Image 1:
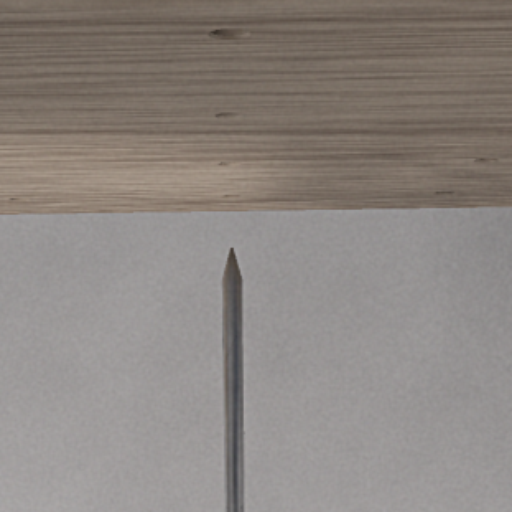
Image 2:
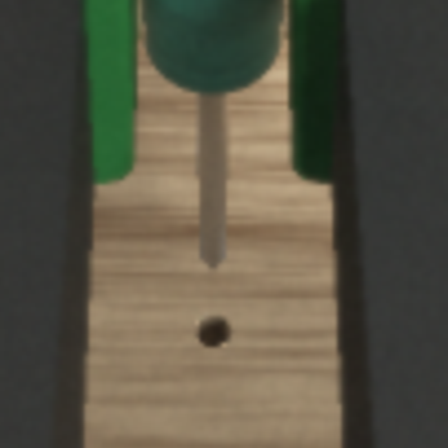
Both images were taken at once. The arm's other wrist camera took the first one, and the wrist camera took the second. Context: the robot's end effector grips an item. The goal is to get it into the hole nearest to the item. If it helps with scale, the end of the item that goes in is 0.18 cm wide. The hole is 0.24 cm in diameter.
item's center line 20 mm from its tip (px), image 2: (212, 142)
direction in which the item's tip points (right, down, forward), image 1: [-0.01, -0.99, -0.16]
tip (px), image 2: (212, 269)
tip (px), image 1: (231, 247)
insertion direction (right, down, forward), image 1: [-0.01, -0.99, -0.16]
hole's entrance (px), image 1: (230, 115)
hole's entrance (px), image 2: (212, 330)
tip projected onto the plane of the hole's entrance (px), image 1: (230, 116)
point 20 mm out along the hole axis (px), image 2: (212, 218)
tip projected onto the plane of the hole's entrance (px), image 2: (212, 328)

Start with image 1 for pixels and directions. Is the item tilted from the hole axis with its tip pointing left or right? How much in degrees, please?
0 degrees
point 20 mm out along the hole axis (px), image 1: (232, 351)
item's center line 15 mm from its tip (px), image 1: (233, 419)
